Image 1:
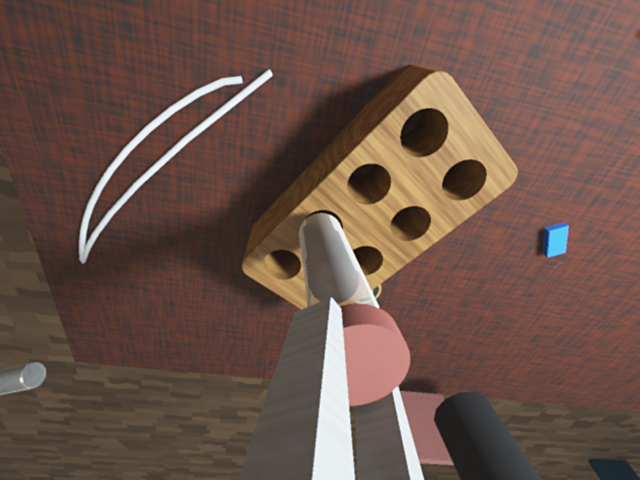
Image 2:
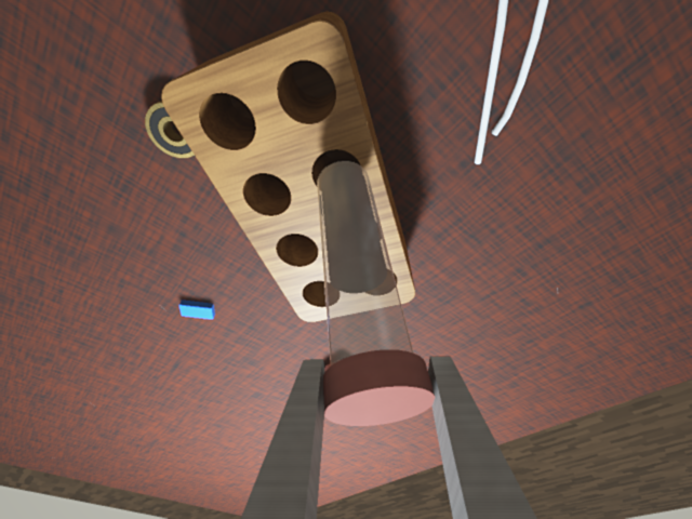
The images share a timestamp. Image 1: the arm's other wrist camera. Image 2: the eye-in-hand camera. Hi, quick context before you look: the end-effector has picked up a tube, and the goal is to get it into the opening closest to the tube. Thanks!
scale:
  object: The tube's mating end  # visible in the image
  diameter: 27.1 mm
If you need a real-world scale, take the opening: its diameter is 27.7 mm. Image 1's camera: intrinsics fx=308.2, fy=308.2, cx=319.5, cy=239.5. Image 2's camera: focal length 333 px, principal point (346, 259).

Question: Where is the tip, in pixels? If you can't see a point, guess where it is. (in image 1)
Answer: (320, 232)
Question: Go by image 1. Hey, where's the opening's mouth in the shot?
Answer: (322, 228)
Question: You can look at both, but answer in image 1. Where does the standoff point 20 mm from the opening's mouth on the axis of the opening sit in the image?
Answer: (323, 244)
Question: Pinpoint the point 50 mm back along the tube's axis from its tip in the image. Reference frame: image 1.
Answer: (330, 270)
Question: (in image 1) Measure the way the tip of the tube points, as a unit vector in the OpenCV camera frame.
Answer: [-0.10, -0.39, 0.92]
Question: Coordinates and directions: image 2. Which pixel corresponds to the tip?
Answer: (343, 183)
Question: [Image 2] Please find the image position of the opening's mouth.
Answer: (337, 174)
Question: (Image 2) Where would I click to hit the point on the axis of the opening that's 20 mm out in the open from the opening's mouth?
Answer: (335, 192)
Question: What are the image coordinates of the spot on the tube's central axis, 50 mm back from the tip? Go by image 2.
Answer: (354, 253)
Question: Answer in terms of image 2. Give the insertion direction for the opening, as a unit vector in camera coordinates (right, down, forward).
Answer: [0.02, -0.64, 0.77]
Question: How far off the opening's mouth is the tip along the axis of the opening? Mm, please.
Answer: 11 mm
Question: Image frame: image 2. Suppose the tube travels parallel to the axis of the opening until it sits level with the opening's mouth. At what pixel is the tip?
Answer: (343, 173)
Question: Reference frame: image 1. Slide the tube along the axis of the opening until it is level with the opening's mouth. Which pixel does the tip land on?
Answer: (319, 224)
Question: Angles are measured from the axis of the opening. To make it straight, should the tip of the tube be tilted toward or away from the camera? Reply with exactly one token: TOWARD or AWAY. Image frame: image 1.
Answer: TOWARD
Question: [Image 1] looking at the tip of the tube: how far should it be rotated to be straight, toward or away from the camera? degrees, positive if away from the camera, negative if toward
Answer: -10°
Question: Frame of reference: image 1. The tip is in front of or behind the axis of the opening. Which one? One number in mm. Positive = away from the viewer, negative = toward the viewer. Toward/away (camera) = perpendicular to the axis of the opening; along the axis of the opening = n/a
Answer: -3
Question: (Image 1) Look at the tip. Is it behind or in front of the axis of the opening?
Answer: In front
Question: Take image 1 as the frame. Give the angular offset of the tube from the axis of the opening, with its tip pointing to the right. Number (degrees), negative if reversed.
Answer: -5
